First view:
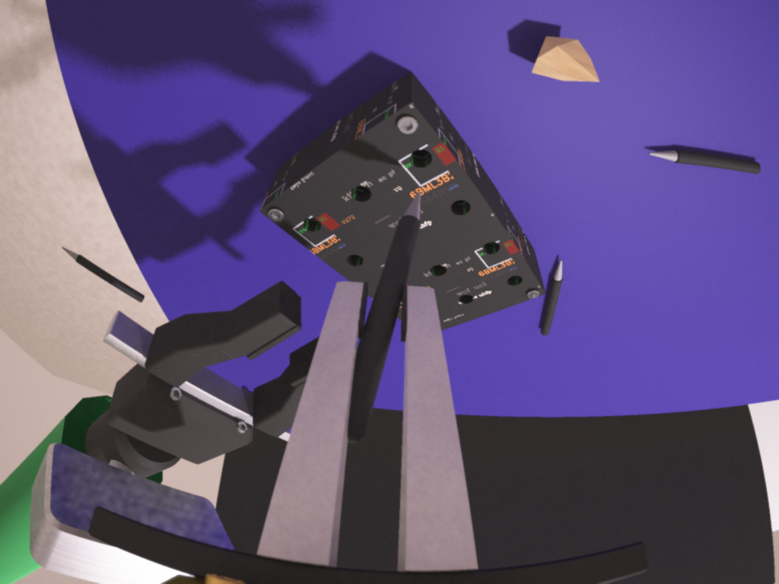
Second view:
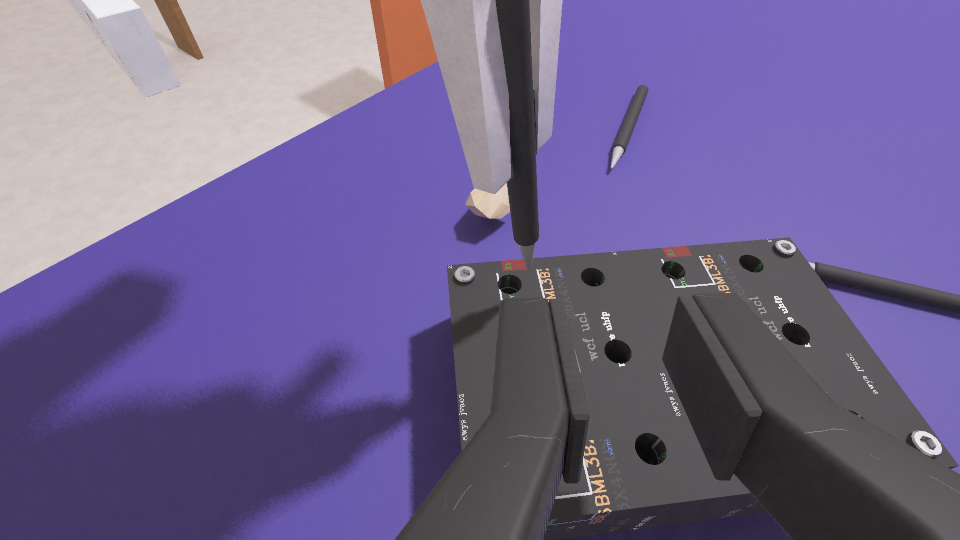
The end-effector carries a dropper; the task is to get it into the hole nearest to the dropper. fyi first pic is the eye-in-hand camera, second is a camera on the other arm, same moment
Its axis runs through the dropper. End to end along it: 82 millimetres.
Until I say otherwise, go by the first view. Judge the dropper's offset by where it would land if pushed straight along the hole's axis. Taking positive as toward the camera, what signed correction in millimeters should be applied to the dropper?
+6.0 mm

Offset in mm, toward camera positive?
-6.0 mm

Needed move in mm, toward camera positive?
6.0 mm

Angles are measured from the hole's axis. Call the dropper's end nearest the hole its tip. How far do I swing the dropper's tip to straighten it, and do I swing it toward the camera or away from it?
4°, toward the camera

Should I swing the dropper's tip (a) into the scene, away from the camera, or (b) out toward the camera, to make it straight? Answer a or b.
b

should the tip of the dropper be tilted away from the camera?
no

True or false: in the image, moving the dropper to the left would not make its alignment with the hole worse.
False

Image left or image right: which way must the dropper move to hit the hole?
Image right

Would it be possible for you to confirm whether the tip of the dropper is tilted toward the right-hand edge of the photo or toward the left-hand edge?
It is tilted toward the right-hand edge.

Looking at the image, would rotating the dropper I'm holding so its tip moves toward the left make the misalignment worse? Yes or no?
No

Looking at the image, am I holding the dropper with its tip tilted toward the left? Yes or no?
No
